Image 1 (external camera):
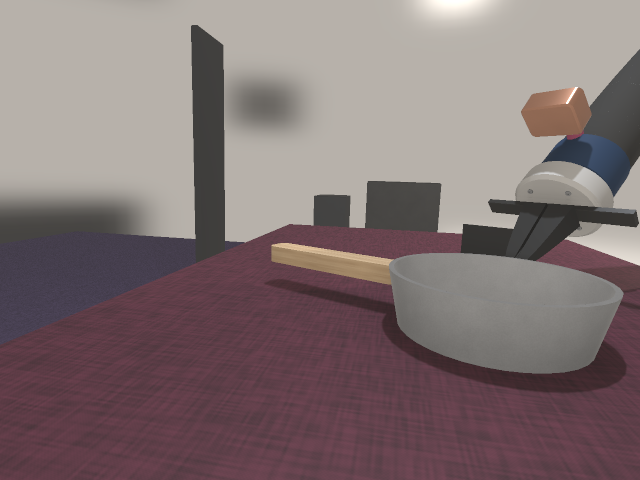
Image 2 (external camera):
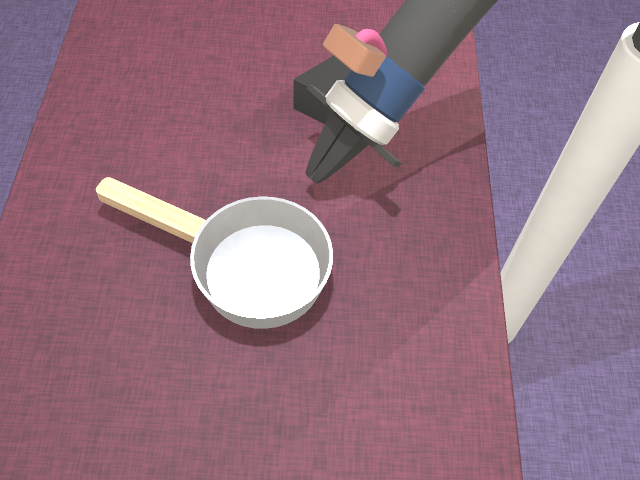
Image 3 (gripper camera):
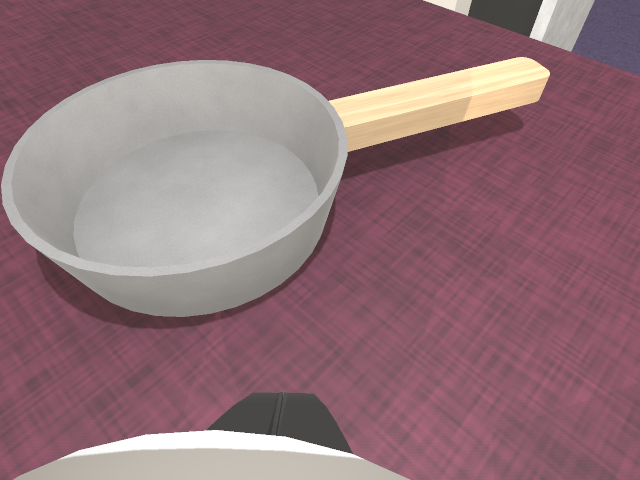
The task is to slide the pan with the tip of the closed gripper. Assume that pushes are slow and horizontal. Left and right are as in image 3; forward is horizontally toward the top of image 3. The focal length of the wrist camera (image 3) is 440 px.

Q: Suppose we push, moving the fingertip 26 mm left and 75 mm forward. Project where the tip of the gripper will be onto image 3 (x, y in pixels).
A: [227, 209]

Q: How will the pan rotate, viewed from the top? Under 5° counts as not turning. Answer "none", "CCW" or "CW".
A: none

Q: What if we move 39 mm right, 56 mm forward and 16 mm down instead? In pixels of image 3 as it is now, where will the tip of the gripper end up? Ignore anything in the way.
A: [391, 273]

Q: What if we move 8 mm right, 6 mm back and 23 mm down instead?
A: [312, 444]

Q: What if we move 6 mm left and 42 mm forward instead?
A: [273, 278]
